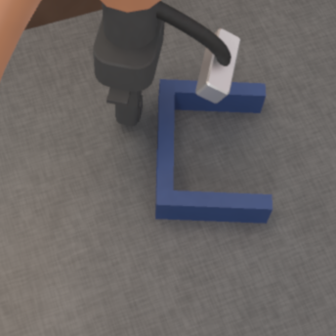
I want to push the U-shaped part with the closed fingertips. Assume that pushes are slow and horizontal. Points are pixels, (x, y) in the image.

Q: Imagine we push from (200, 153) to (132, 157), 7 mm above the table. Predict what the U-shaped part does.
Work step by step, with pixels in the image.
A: In the image, it goes mostly left.
The center of mass is at (196, 148). Projected to the push's height, it's at (195, 153).
The push's line passes through the center of mass.
Pushing left, through the center of mass, slides it with almost no turn.
Answer: It slides along with almost no turn.
